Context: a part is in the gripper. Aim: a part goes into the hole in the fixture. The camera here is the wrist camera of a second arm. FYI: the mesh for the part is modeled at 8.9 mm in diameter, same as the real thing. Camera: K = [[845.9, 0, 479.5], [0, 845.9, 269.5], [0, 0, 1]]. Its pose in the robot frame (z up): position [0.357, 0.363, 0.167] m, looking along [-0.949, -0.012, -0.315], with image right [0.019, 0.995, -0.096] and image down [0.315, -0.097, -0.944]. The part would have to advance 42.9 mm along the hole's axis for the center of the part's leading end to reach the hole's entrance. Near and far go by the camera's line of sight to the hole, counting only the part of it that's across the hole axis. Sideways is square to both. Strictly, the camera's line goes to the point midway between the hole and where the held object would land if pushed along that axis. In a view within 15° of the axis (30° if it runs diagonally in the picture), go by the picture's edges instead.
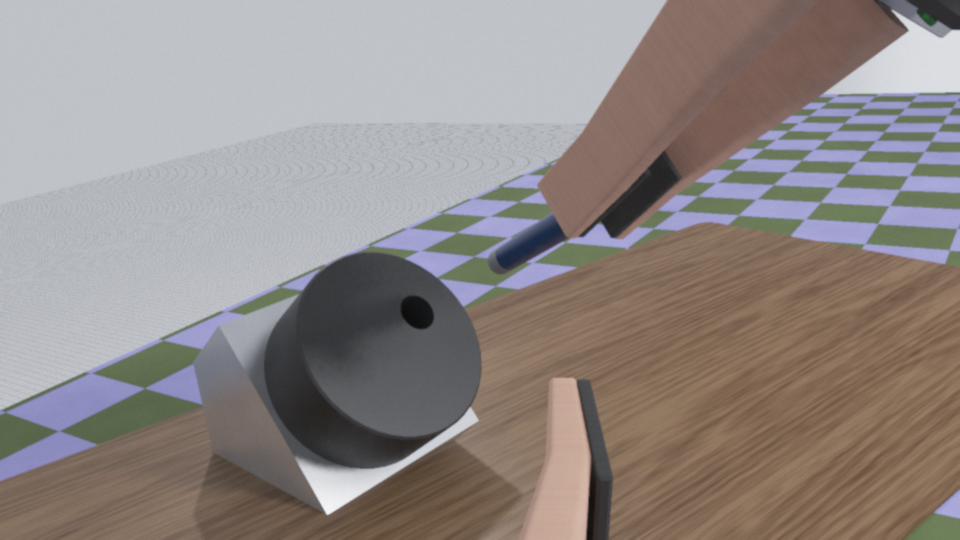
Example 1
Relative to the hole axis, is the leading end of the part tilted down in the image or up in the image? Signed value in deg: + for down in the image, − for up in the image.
-4

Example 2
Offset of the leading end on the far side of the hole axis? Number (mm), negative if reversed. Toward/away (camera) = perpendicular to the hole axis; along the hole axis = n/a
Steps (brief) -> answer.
Leading end at (498, 262), hole at (417, 312)
Gap along the axis ≈ 42.9 mm
Pushed straight in, it lands at (438, 317)
Its miss has a component of 11.9 px away from the camera
Scale that way ≈ 2.06 px/mm
Offset = 11.9 / 2.06 = 5.8 mm
=> 5.8

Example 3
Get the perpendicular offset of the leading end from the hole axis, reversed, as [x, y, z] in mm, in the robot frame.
[3.1, -7.3, 4.0]

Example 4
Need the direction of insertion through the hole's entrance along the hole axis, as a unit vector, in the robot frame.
[-0.54, -0.57, -0.62]

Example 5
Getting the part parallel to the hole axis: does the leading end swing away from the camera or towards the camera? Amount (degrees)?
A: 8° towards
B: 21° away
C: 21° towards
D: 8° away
C

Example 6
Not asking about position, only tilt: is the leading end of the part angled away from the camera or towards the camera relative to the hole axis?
away

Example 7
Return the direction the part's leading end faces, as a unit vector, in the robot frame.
[-0.81, -0.38, -0.46]
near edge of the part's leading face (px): (491, 268)
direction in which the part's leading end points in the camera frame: [-0.35, 0.21, 0.91]
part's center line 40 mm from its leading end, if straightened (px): (568, 199)
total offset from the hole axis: 8.8 mm
